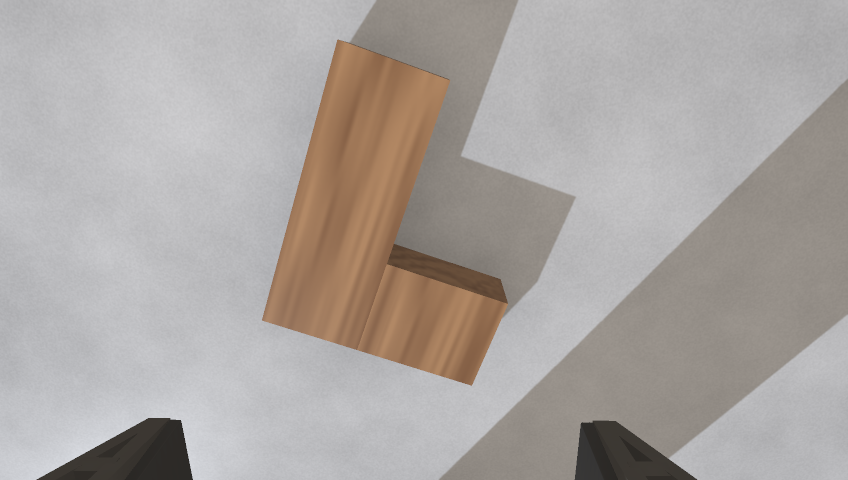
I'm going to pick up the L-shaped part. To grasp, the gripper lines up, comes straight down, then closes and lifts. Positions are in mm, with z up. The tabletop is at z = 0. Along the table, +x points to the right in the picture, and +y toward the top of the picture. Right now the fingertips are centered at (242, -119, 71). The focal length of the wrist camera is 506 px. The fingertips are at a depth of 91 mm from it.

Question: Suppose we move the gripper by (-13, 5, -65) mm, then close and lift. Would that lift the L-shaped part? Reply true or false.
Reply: false

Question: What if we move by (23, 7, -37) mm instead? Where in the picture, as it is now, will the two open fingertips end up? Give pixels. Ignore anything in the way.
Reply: (346, 326) and (632, 326)

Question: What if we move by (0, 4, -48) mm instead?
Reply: (269, 313) and (530, 313)

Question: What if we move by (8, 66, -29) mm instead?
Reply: (249, 73) and (612, 69)

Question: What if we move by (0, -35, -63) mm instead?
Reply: (295, 401) and (513, 402)

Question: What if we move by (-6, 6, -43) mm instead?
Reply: (238, 316) and (508, 317)
